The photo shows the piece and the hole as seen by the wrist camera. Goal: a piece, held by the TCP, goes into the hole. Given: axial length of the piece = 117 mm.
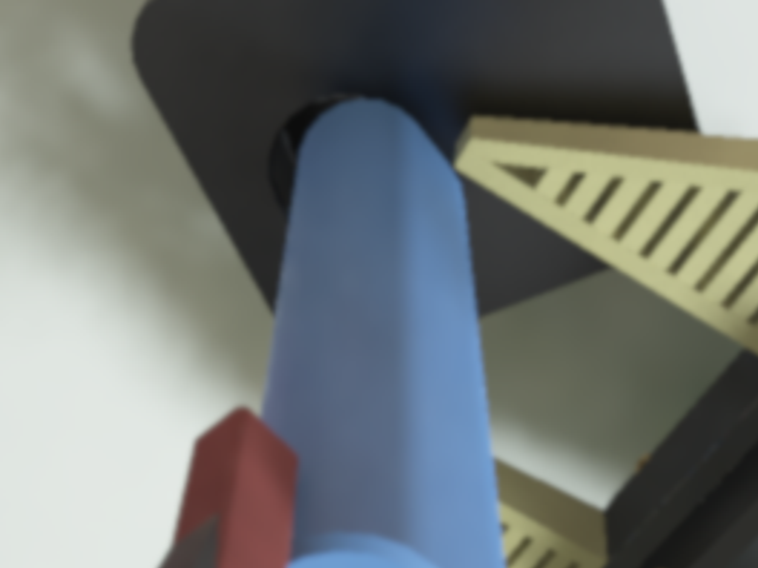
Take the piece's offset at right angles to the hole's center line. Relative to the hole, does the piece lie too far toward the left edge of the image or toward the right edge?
It lies too far toward the right edge.
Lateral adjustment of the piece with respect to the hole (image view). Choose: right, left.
Left
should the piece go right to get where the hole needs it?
no
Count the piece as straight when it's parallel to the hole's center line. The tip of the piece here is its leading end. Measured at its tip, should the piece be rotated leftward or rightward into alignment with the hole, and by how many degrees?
Rightward, 2°
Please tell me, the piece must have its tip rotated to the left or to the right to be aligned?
To the right.
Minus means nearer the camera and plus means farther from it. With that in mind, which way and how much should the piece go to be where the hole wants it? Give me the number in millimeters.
+4 mm
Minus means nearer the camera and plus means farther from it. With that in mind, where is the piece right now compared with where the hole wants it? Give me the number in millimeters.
-4 mm
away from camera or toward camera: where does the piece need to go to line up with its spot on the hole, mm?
away from camera, 4 mm
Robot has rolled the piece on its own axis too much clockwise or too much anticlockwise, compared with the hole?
anticlockwise
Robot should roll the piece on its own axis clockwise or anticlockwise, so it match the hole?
clockwise
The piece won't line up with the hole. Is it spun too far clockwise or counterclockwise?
It's spun 15° too far counterclockwise.
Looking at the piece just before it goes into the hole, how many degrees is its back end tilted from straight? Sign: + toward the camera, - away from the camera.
+3°
